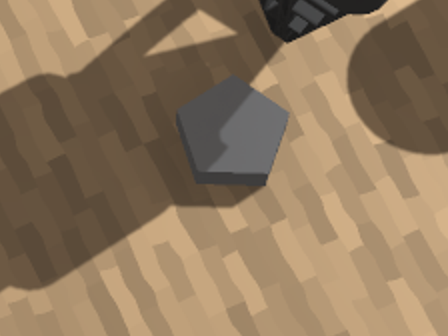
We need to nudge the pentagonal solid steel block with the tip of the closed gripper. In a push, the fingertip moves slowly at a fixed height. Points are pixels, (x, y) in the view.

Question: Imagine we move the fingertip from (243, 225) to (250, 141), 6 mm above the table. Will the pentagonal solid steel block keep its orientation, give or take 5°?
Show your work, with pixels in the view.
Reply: In the view, it goes mostly up.
The center of mass is at (232, 134).
The push's line passes right of the center of mass.
Pushing up, right of the center of mass, turns it counterclockwise.
Answer: No.
